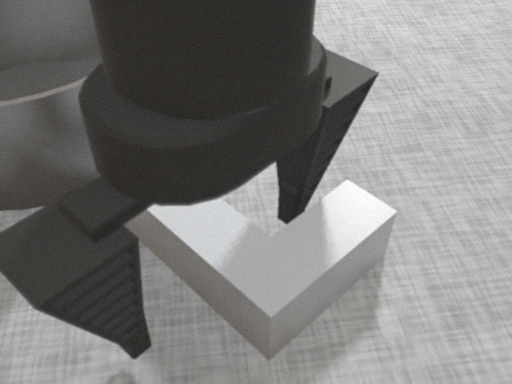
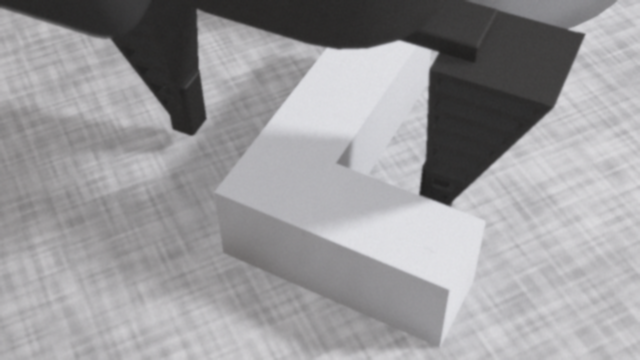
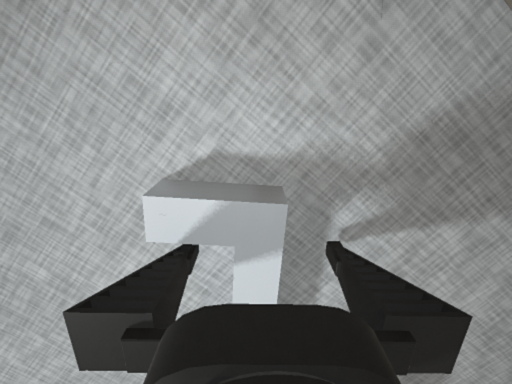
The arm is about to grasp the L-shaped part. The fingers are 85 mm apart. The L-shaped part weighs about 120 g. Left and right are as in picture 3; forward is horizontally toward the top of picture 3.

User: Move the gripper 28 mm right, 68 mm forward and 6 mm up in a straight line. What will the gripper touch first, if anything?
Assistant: The L-shaped part
